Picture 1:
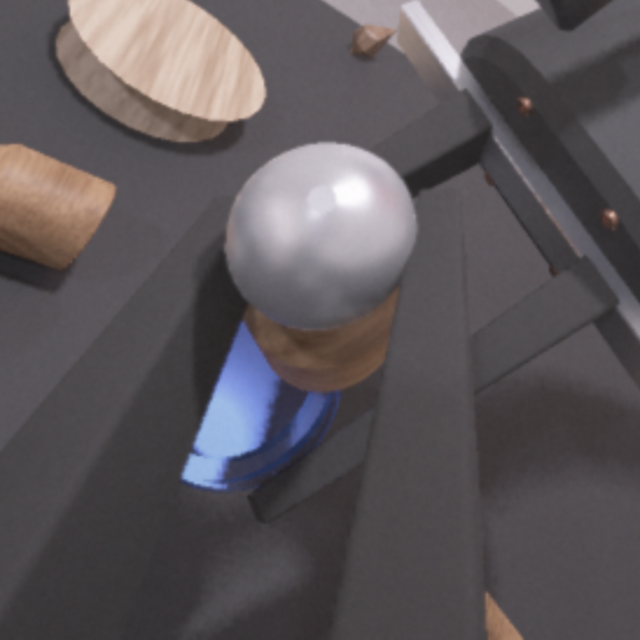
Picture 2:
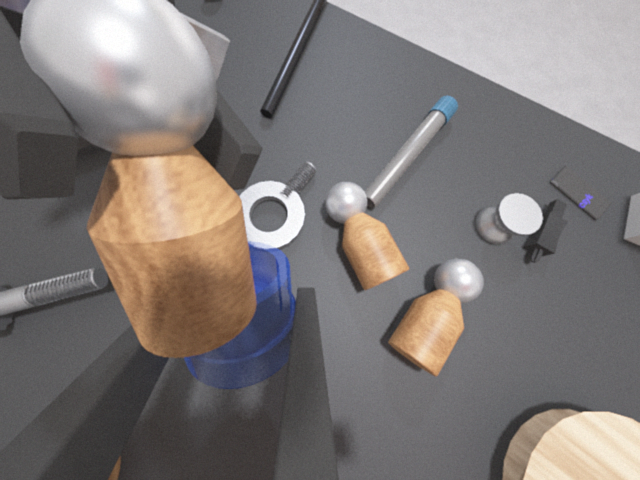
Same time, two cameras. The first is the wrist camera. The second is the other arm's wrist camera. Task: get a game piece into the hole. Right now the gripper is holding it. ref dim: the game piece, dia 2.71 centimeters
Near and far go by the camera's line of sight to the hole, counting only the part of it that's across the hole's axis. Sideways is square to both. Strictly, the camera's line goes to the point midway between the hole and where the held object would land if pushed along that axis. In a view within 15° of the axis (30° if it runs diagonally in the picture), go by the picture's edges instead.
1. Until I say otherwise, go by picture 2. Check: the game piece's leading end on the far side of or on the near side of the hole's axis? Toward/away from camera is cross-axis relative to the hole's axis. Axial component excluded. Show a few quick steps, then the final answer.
Picture 2: leading end at (201, 311), hole at (230, 270)
Picture 1: leading end at (331, 317), hole at (234, 365)
Let g be the gap along the axis, d the offset away from picture 2's camera, and s the offset to the right in picture 2
s ≈ -9.8 mm
In picture 2 it looks -8.3 mm out along the axis: 0.82 g + 0.57 d + 0.04 s = -8.3
In picture 1 it looks 17.8 mm across the axis (right is positive): -0.97 d - 0.26 s = 17.8
Solving: g = 1.3 mm, d = -15.7 mm
So: near side

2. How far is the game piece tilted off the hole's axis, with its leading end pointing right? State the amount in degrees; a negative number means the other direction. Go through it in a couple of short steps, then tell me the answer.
Leading end at (201, 311)
50 mm back along its center line: (134, 76)
If it were straight, that would be at (130, 76)
The difference has a component of 3.6 px right
At about 7.41 px/mm, that's 3.6 / 7.41 = 0.5 mm
Its rear end leans asin(0.5 / 50) = 1° that way, so its leading end points left
So: -1

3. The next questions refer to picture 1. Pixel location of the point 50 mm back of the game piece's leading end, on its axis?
(325, 232)

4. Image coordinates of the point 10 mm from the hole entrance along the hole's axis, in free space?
(226, 356)

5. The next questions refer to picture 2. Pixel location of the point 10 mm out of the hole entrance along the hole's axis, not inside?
(225, 243)

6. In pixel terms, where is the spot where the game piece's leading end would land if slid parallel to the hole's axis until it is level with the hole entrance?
(202, 315)

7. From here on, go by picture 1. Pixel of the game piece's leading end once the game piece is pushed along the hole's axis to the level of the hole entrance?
(331, 318)
